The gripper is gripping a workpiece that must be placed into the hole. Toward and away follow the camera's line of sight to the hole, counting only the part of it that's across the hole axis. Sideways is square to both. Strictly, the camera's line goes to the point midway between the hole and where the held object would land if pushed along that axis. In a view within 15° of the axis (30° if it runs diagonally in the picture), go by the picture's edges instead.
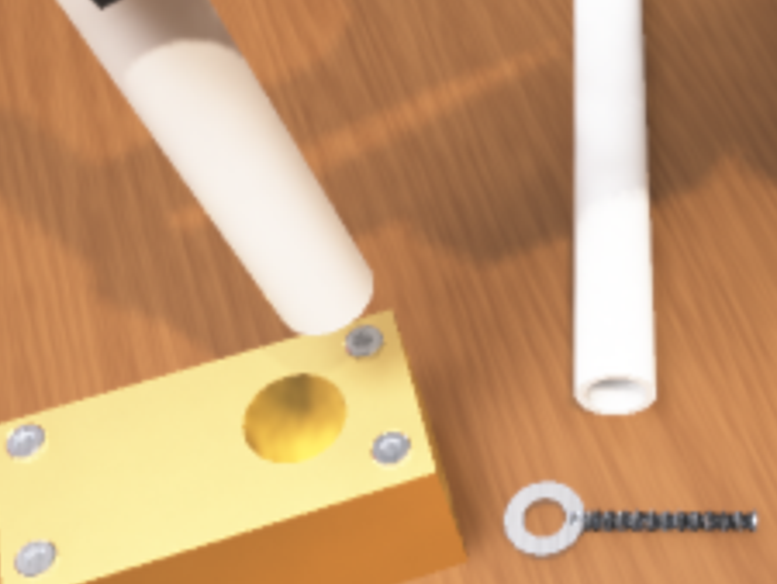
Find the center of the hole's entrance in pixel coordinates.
(294, 417)
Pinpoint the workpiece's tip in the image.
(326, 293)
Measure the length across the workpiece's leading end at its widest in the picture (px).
100 px
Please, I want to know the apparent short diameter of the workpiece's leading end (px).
72 px
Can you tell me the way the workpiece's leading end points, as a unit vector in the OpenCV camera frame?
[0.17, 0.59, 0.79]
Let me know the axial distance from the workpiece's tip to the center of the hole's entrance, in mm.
24.7 mm
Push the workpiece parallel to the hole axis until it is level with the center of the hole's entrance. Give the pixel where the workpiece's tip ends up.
(363, 384)
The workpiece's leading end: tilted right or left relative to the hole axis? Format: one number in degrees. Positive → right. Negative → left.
6.9
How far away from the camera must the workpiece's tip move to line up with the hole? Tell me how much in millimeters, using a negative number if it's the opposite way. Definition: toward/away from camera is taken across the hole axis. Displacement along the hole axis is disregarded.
-0.6
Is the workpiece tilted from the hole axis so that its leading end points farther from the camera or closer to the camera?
Closer
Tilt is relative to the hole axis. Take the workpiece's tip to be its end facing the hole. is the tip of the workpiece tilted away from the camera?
no
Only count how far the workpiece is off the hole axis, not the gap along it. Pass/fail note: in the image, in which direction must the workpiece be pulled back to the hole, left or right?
Left
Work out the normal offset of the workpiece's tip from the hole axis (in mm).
11.5 mm
